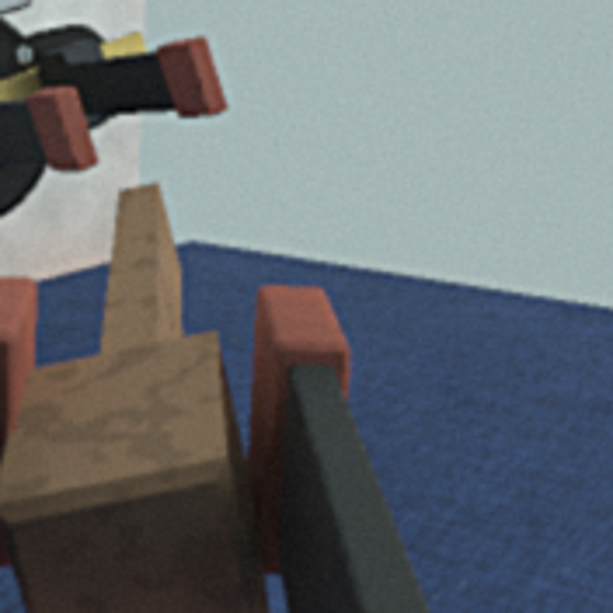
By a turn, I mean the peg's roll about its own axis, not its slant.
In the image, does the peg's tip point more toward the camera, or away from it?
Away

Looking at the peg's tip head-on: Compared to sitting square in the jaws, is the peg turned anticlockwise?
No

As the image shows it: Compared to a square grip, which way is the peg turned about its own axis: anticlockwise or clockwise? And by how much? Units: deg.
Anticlockwise, 15°
